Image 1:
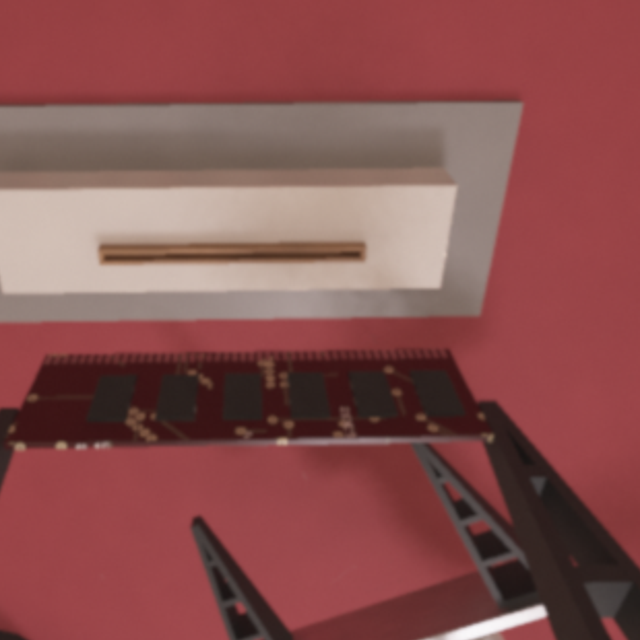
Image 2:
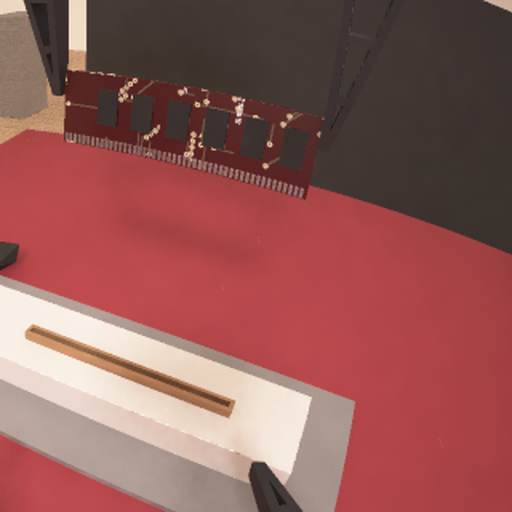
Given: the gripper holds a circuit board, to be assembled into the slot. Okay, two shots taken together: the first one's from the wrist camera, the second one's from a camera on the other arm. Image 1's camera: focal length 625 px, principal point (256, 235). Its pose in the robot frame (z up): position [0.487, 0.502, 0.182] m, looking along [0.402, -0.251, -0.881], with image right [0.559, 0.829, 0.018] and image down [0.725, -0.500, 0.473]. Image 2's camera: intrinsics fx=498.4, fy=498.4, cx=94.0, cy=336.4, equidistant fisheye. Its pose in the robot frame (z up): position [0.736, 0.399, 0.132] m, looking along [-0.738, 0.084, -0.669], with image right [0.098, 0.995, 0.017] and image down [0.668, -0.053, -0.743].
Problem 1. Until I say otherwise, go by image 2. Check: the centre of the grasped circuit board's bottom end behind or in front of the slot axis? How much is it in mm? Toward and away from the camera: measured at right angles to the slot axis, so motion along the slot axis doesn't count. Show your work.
Image 2: leading end at (177, 164), slot at (124, 364)
Image 1: leading end at (248, 353), slot at (232, 256)
Let g be the gap along the axis, d the offset away from image 2's camera, and s the offset to the right in image 2
s ≈ 13.2 mm
In image 2 it looks 75.1 mm out along the axis: 0.71 g + 0.71 d - 0.03 s = 75.1
In image 1 it looks 23.5 mm out along the axis: 0.5 g - 0.8 d - 0.33 s = 23.5
Solving: g = 86.9 mm, d = 19.5 mm
Answer: 19.5 mm behind
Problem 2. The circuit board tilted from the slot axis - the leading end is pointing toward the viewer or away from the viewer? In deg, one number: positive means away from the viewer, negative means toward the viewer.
-3
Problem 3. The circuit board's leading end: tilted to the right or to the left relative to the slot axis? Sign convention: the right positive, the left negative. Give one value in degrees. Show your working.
Leading end at (177, 164)
30 mm back along its center line: (186, 86)
If it were straight, that would be at (185, 87)
The difference has a component of 1.9 px to the right
At about 2.87 px/mm, that's 1.9 / 2.87 = 0.7 mm
Its rear end leans asin(0.7 / 30) = 1° that way, so its leading end points to the left
Answer: -1
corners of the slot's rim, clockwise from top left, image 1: (105, 254), (359, 251), (358, 258), (106, 261)
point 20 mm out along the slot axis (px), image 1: (231, 284)
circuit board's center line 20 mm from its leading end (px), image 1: (249, 409)
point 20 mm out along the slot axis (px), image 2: (127, 330)
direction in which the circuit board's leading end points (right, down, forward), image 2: [-0.05, 0.78, 0.63]
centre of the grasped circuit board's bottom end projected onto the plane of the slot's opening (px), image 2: (156, 338)
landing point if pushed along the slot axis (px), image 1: (246, 201)
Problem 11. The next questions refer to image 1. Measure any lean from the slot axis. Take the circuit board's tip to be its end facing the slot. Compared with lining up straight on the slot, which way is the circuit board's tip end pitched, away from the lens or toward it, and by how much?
Away from the lens, 4°
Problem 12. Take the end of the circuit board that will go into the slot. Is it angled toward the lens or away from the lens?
Away from the lens
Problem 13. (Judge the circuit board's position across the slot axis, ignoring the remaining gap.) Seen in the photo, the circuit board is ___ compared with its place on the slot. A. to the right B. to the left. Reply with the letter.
A
